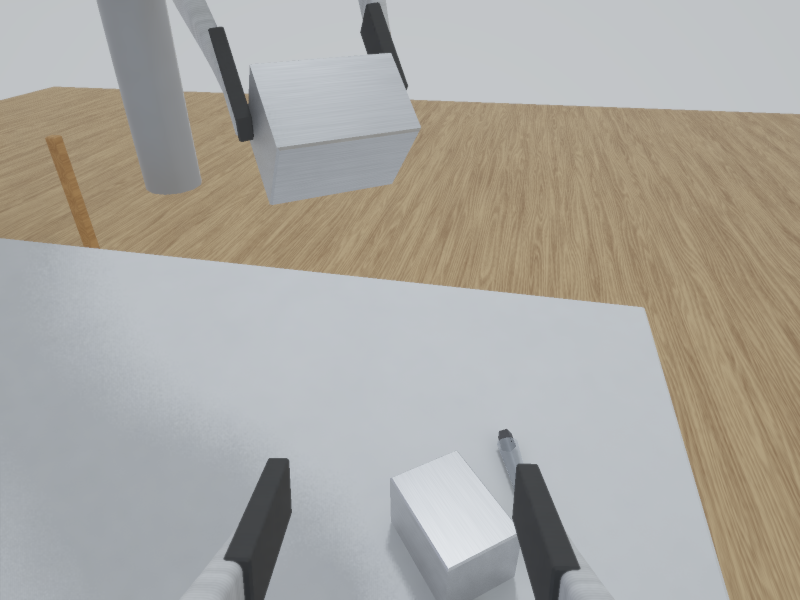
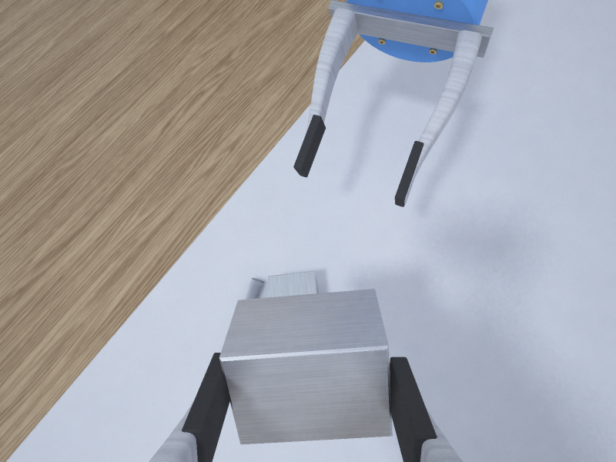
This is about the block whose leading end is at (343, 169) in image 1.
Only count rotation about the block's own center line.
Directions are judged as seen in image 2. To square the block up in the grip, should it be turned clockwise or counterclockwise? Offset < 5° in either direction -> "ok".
clockwise
